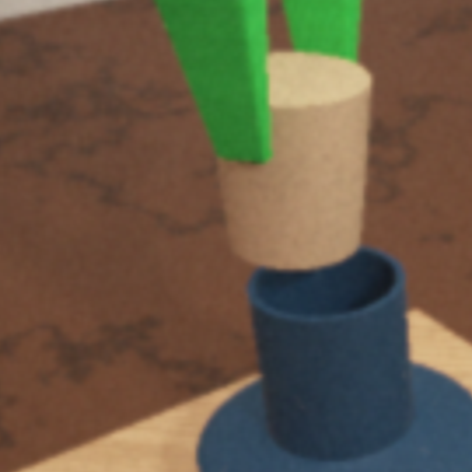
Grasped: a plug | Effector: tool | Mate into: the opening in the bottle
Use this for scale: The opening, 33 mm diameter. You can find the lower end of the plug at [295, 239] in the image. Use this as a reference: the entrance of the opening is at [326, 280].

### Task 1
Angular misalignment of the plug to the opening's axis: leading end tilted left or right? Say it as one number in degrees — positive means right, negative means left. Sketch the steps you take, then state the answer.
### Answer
Leading end at [295, 239]
30 mm back along its center line: [290, 113]
If it were straight, that would be at [280, 114]
The difference has a component of 10.7 px right
At about 4.7 px/mm, that's 10.7 / 4.7 = 2.3 mm
Its tail end leans asin(2.3 / 30) = 4° that way, so its leading end points left
Answer: -4
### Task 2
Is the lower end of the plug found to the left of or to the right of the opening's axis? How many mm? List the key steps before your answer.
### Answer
Leading end at [295, 239], opening at [326, 280]
Gap along the axis ≈ 10.8 mm
Pushed straight in, it lands at [300, 280]
Its miss has a component of 25.8 px left
Scale that way ≈ 4.33 px/mm
Offset = 25.8 / 4.33 = 6.0 mm
Answer: left, 6.0 mm
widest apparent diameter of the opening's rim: 142 px
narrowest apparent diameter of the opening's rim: 68 px
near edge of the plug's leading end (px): [298, 269]
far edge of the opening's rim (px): [322, 248]
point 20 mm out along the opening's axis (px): [317, 202]
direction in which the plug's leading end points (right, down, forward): [-0.05, 0.85, 0.52]
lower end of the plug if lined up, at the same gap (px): [321, 238]
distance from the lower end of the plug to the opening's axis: 6.1 mm
